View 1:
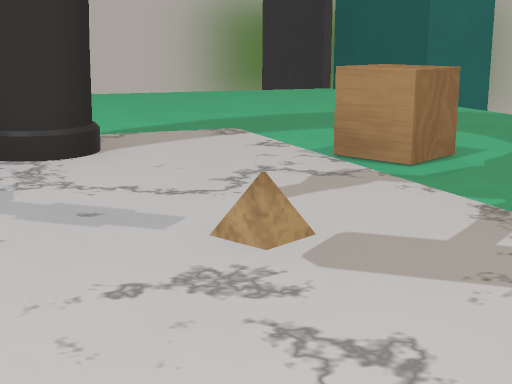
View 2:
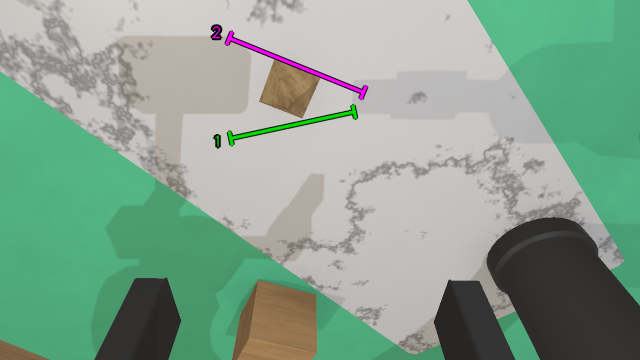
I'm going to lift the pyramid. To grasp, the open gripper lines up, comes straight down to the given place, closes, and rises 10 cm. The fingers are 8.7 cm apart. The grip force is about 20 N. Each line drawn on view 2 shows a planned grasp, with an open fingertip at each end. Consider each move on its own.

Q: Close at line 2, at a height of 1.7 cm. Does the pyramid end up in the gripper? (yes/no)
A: no

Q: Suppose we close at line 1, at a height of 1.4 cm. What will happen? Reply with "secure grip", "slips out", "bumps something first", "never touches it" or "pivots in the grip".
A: slips out

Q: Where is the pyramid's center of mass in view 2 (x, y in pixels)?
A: (288, 94)
